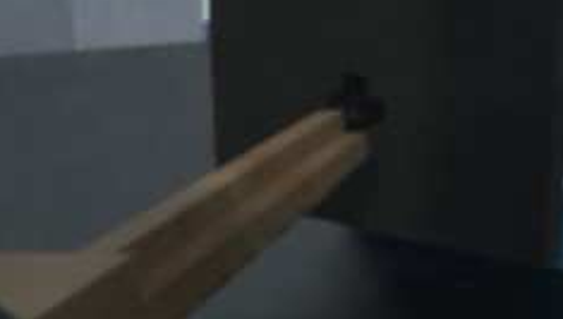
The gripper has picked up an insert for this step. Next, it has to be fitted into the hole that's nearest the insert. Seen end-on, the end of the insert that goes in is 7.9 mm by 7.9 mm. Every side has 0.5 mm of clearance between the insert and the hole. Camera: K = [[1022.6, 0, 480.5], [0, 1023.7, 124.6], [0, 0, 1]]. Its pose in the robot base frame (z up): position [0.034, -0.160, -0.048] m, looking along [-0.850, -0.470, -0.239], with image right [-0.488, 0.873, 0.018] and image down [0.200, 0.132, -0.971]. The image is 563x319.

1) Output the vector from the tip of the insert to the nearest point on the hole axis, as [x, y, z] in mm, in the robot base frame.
[0.0, -6.3, 0.7]

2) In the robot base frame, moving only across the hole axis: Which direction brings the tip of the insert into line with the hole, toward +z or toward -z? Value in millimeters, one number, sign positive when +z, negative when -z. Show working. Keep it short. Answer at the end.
Move toward the bottom of the picture ≈ -3.1 mm, along [0.00, 0.38, -0.92]
Move further from the camera ≈ 5.5 mm, along [0.00, -0.92, -0.38]
z: -3.1 × -0.92 + 5.5 × -0.38 = 0.8 mm
Final answer: 0.8

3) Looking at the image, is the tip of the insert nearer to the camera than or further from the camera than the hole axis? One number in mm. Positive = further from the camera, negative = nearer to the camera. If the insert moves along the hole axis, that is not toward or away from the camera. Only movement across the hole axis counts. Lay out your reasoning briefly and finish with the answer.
Leading end at (334, 144), hole at (355, 110)
Gap along the axis ≈ 12.6 mm
Pushed straight in, it lands at (396, 122)
Its miss has a component of 35.3 px nearer to the camera
Scale that way ≈ 6.41 px/mm
Offset = 35.3 / 6.41 = 5.5 mm
Final answer: -5.5

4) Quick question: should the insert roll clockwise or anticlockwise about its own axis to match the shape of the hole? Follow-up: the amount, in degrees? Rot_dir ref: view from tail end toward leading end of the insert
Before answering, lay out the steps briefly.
Across its leading end, its midline runs from (331, 110) to (336, 178)
Matched to the hole, that would run from (334, 110) to (334, 178)
So it's rolled about 5° anticlockwise
Final answer: 5 degrees clockwise

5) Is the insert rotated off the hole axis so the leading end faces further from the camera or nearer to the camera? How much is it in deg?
20 degrees further

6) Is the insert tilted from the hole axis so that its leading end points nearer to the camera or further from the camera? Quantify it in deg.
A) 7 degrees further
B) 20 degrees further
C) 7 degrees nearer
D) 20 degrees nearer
B

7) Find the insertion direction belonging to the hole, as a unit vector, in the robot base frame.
[-1.00, 0.00, 0.00]

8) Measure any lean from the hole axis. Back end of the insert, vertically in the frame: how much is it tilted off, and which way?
5°, down

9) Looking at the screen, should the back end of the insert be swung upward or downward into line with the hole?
upward

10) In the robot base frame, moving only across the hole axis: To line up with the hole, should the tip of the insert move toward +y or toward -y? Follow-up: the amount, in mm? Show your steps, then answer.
Move toward the bottom of the picture ≈ -3.1 mm, along [0.00, 0.38, -0.92]
Move further from the camera ≈ 5.5 mm, along [0.00, -0.92, -0.38]
y: -3.1 × 0.38 + 5.5 × -0.92 = -6.2 mm
Final answer: 6.2 mm -y

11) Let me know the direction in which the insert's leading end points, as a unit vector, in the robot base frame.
[-0.94, -0.35, -0.04]

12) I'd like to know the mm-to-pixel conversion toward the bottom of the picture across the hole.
7.9

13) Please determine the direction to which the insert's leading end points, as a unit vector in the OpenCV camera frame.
[0.15, -0.19, 0.97]

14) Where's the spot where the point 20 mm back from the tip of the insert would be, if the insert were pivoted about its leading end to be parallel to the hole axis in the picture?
(207, 189)
